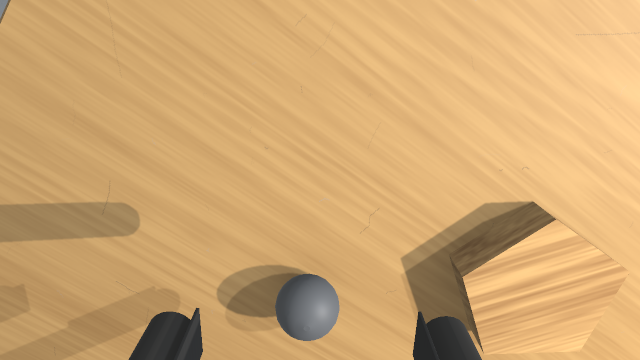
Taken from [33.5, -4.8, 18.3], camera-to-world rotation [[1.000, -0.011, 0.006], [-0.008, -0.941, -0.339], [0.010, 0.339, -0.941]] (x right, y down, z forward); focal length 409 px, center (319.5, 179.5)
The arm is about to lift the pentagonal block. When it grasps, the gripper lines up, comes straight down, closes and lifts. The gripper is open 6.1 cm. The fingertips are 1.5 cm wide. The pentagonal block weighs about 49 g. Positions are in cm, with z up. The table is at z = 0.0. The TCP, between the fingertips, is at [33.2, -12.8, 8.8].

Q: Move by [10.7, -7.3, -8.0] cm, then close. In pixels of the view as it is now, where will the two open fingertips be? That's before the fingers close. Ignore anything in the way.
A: [458, 336] and [571, 338]

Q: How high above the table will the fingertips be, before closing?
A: 0.8 cm

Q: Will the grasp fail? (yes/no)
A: no

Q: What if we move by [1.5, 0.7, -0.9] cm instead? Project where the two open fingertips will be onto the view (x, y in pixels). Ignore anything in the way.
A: [255, 290] and [458, 294]

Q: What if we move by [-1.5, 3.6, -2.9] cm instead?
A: [167, 176] and [356, 181]
